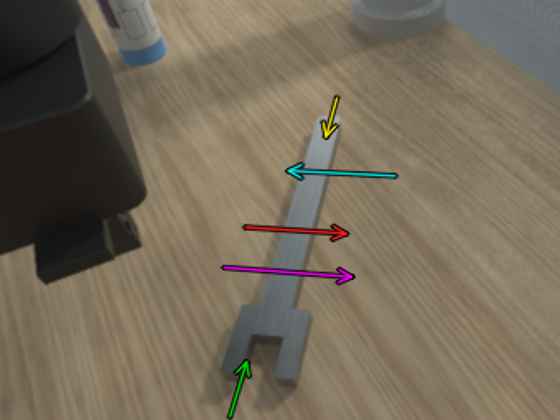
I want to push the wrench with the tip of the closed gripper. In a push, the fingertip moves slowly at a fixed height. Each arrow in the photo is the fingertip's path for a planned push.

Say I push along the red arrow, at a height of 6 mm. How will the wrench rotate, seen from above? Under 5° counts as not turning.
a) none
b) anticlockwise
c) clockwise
c
